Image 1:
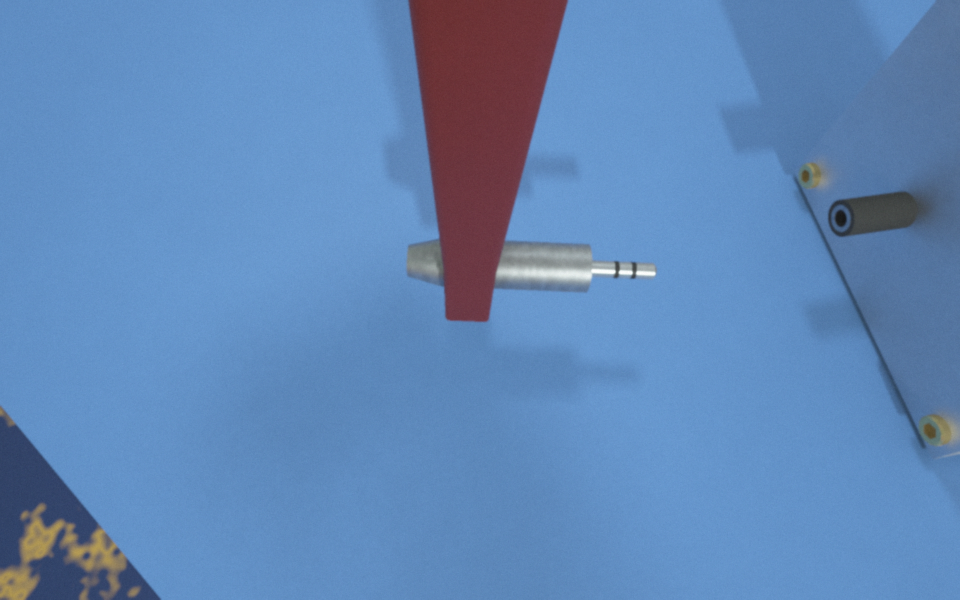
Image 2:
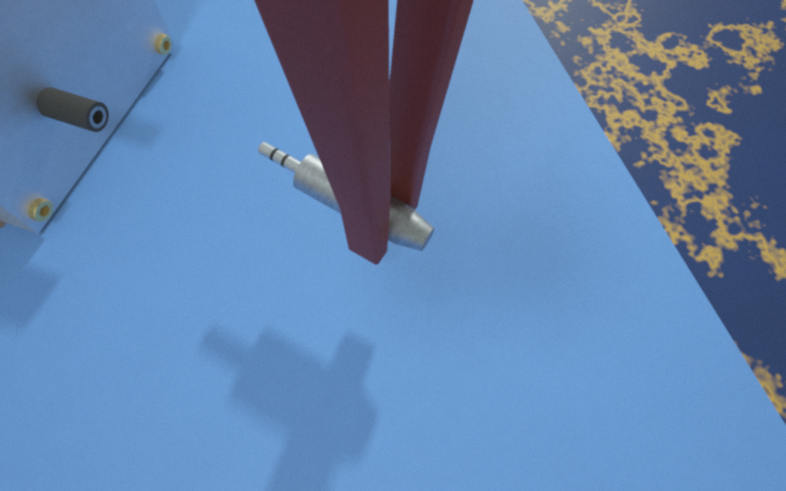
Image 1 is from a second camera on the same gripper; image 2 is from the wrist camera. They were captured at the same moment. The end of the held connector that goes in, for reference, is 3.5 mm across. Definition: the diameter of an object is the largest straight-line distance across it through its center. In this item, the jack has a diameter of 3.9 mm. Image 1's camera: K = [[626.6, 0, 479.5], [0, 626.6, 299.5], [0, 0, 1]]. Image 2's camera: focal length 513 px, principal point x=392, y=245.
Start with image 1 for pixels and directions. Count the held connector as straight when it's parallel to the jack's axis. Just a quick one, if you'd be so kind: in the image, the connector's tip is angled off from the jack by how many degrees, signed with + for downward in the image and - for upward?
+11°
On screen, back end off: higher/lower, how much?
Higher, 11°
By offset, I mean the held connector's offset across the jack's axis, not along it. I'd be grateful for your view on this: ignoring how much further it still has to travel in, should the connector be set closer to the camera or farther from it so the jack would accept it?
farther
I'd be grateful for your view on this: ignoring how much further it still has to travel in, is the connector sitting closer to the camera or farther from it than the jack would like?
closer
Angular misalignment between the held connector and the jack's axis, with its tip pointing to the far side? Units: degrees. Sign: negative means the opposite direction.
-6
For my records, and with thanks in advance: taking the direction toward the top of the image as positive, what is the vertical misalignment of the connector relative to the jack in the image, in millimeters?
-5.5 mm
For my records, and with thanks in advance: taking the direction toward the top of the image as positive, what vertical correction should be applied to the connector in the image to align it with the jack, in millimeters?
+5.5 mm
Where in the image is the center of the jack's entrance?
x=840, y=218
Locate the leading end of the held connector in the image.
x=655, y=271
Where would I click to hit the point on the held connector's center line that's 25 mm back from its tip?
x=533, y=266
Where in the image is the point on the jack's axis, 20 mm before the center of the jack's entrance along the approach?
x=756, y=230
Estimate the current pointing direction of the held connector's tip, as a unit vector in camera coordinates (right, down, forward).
[1.00, 0.04, 0.03]
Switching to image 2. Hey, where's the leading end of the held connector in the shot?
x=260, y=147
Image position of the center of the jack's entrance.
x=97, y=117
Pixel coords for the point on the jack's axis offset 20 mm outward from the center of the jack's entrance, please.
x=164, y=138
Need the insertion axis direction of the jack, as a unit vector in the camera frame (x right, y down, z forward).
[-0.95, -0.30, 0.12]
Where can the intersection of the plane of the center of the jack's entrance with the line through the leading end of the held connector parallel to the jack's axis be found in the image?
x=110, y=101
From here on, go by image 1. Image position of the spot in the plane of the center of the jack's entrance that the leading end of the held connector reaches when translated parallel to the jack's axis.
x=852, y=242
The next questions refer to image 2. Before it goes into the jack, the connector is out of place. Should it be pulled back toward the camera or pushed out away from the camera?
Pulled back
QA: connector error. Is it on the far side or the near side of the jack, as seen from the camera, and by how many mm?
Far side, 3.1 mm
